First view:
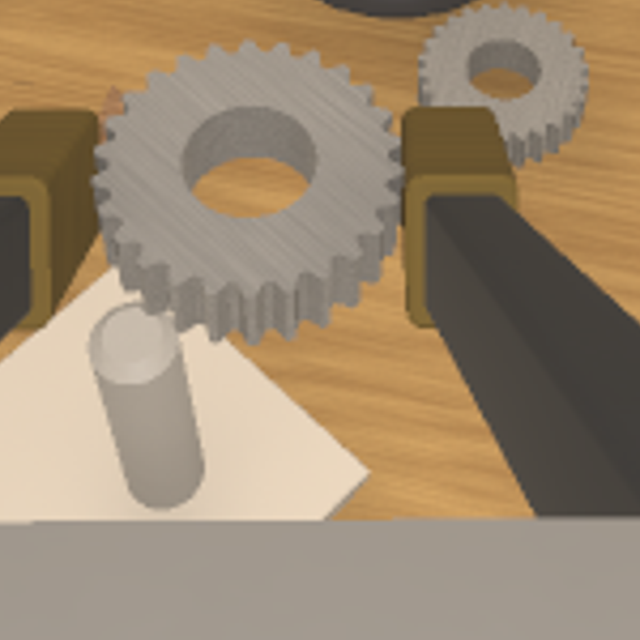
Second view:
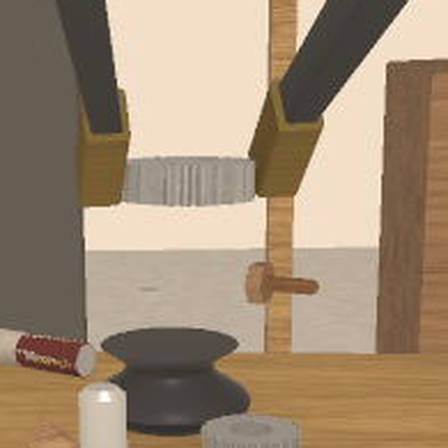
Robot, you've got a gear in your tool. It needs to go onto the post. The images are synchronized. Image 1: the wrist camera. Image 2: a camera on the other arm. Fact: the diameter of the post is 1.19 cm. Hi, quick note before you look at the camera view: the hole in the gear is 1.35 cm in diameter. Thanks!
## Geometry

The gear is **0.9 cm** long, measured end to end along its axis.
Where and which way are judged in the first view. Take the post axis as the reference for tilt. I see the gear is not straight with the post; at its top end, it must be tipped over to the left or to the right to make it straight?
It must be tipped to the left.
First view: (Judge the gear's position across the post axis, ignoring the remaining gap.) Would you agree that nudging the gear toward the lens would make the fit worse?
Yes
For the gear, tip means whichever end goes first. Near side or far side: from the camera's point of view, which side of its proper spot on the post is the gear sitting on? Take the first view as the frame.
Near side
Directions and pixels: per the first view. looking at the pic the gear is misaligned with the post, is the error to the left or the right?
to the right
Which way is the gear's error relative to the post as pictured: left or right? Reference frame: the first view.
Right
